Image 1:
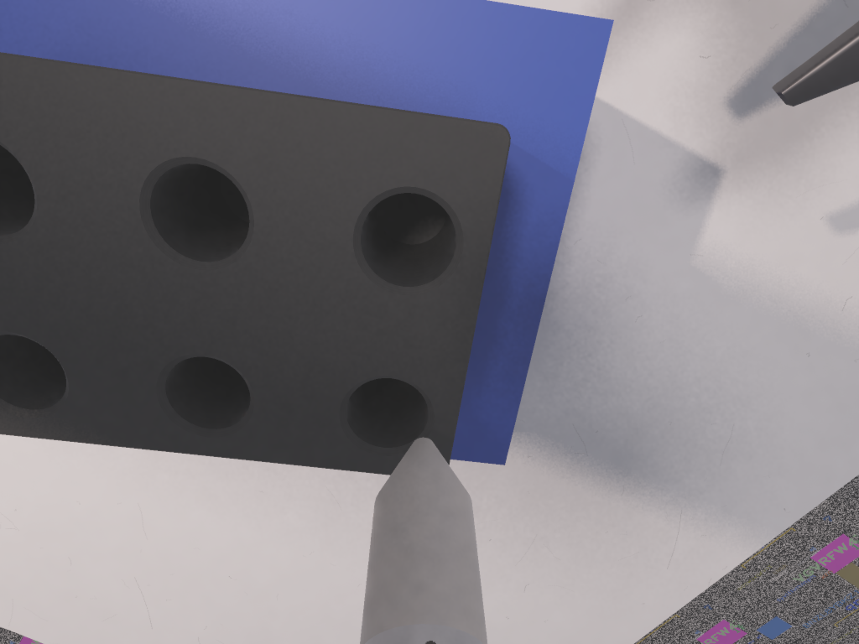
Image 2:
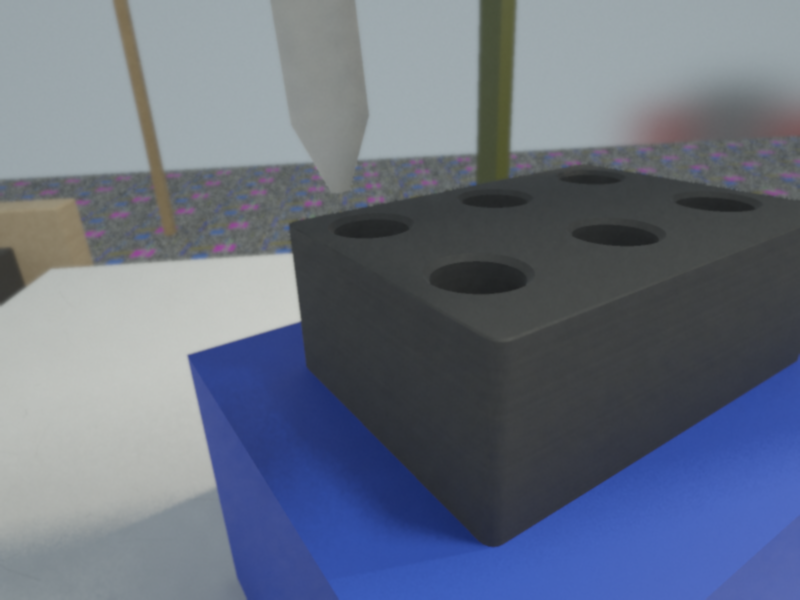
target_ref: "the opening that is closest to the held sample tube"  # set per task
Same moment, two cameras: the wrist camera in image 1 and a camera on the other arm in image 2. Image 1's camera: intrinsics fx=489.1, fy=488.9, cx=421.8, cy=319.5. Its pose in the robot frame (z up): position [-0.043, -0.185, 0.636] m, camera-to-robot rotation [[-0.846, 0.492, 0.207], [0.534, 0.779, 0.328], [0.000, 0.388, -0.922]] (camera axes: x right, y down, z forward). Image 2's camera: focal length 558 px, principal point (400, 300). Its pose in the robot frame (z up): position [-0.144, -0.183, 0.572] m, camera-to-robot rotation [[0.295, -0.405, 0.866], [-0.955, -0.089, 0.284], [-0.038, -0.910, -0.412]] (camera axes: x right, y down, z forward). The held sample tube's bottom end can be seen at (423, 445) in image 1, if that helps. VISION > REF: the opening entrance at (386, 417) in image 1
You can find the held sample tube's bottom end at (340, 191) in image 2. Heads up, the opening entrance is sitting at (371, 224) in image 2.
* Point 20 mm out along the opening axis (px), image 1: (381, 466)
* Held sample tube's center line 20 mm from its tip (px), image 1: (423, 512)
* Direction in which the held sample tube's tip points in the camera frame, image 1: [0.00, -0.49, 0.87]
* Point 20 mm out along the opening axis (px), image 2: (367, 156)
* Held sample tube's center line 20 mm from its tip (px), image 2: (329, 115)
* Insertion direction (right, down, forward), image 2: [0.04, 0.91, 0.41]
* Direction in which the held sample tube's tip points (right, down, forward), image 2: [0.11, 0.94, 0.33]
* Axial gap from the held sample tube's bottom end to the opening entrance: 11.9 mm
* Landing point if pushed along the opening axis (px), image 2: (343, 232)
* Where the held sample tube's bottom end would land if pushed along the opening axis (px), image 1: (423, 418)
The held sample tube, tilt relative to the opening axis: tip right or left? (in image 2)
Right
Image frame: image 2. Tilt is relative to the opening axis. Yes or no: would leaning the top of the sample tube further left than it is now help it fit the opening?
no
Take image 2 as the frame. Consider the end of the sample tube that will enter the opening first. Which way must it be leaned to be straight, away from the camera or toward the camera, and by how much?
Away from the camera, 5°
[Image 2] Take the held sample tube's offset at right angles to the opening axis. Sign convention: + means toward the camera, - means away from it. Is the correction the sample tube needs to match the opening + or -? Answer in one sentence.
The correction is -.
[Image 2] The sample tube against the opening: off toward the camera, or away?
toward the camera
